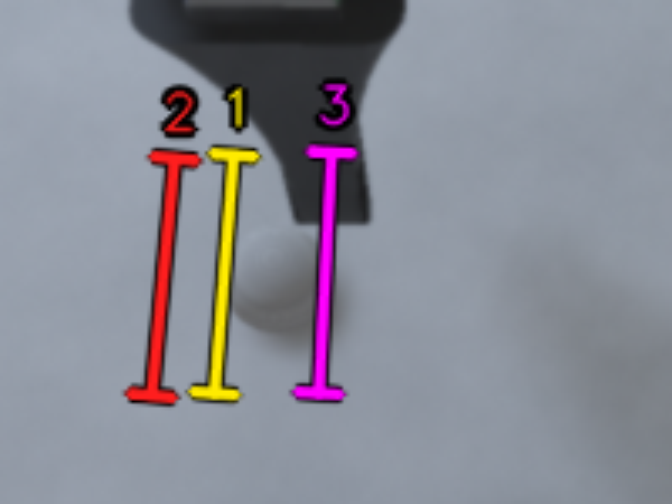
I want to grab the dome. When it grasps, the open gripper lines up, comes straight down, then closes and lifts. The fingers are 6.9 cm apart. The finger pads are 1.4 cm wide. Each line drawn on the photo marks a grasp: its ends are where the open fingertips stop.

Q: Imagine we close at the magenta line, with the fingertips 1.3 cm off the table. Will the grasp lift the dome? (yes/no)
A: no
